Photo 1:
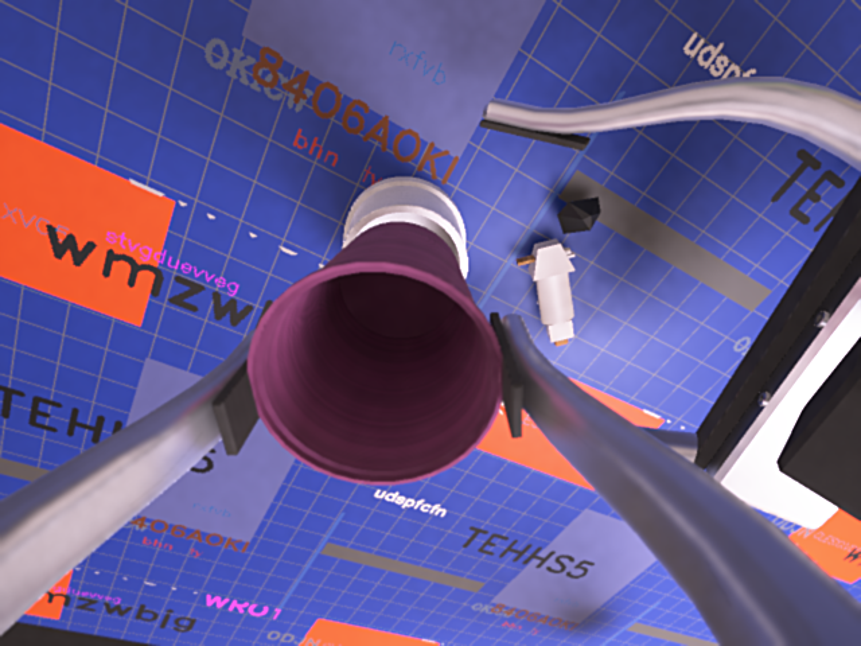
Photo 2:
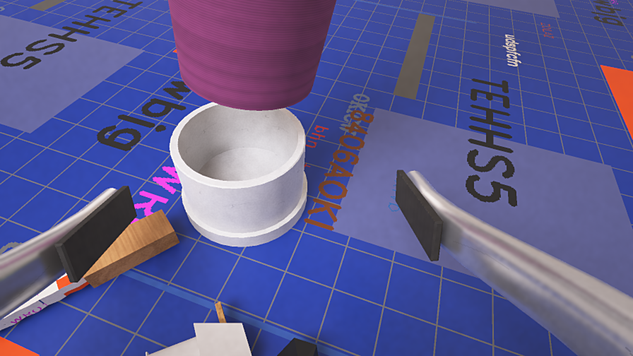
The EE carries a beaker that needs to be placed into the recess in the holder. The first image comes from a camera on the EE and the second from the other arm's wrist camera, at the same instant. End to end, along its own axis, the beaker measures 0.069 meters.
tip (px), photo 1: (399, 283)
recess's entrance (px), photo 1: (404, 267)
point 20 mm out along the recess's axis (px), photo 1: (404, 289)
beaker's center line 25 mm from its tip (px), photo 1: (394, 309)
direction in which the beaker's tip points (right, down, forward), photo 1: [-0.03, -0.39, 0.92]
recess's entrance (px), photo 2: (239, 136)
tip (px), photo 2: (249, 72)
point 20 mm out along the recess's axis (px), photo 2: (233, 93)
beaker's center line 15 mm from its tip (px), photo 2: (251, 27)
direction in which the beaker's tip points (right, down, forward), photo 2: [-0.18, 0.69, 0.70]
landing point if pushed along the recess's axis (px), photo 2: (254, 133)
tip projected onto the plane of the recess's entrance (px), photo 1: (401, 253)
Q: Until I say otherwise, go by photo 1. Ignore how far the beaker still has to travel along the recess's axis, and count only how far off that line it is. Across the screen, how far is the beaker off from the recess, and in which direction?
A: 2 mm to the left
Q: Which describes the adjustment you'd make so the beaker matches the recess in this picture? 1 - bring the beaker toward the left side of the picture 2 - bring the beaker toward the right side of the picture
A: 2
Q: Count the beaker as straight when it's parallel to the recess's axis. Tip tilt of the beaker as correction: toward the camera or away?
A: As correction, the tip should be tilted 8° toward the camera.
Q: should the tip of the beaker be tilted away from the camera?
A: no
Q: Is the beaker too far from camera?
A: No
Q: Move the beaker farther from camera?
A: Yes
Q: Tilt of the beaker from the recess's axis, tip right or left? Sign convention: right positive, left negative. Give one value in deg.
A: +3
